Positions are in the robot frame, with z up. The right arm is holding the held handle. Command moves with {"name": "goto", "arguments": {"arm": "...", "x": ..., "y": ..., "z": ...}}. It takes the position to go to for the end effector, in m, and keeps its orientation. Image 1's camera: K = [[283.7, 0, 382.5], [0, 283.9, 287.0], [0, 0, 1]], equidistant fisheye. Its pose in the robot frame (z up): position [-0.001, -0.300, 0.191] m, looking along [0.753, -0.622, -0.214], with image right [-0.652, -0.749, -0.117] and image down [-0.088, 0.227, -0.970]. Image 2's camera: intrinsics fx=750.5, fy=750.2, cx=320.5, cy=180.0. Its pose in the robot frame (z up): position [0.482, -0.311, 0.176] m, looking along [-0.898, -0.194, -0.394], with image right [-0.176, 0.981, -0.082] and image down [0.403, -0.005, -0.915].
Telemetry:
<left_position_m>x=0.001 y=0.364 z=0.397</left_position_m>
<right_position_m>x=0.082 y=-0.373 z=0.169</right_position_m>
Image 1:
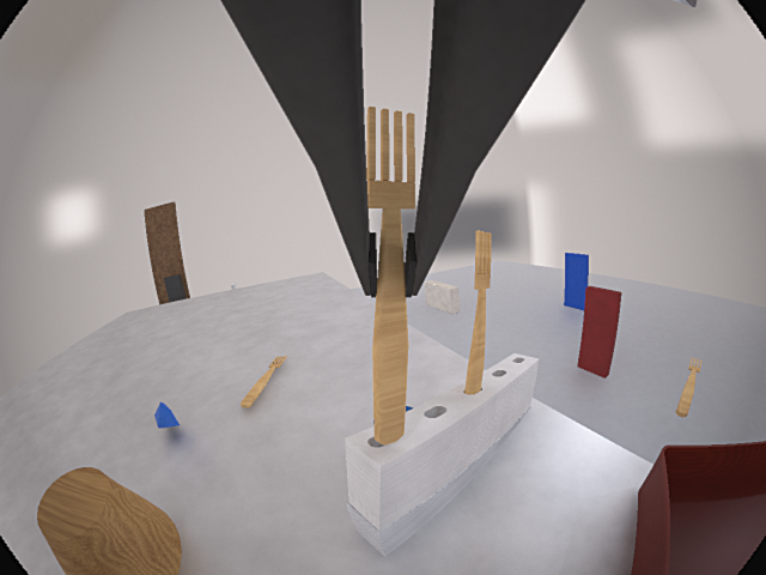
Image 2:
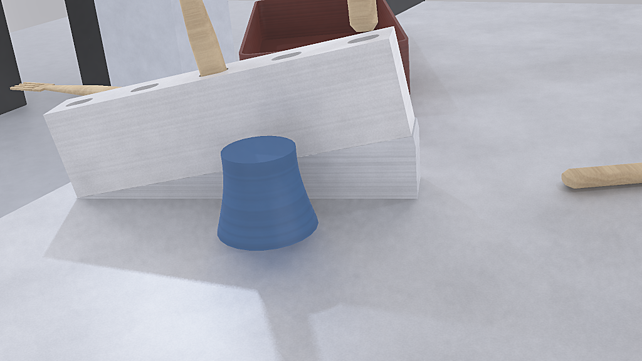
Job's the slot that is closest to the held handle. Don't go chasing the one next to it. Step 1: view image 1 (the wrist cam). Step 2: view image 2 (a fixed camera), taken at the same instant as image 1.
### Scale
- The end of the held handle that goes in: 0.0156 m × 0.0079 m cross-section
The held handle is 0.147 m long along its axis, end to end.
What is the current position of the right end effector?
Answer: x=0.082 y=-0.373 z=0.169

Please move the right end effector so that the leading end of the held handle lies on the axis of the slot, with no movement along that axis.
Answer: {"name": "goto", "arguments": {"arm": "right", "x": 0.088, "y": -0.374, "z": 0.169}}

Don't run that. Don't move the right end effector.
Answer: {"name": "goto", "arguments": {"arm": "right", "x": 0.082, "y": -0.373, "z": 0.169}}
